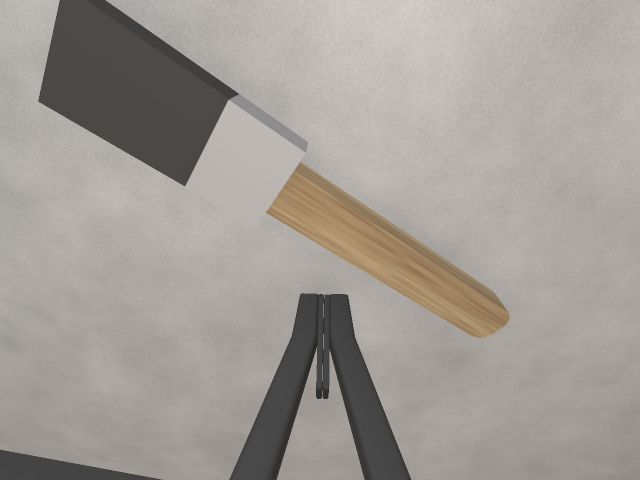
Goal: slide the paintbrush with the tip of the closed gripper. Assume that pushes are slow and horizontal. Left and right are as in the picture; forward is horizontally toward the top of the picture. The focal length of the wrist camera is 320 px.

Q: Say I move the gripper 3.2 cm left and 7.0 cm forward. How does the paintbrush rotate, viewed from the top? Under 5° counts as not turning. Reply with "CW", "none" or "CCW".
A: CW

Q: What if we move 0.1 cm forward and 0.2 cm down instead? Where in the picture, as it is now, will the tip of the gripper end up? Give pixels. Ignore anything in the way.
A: (323, 296)
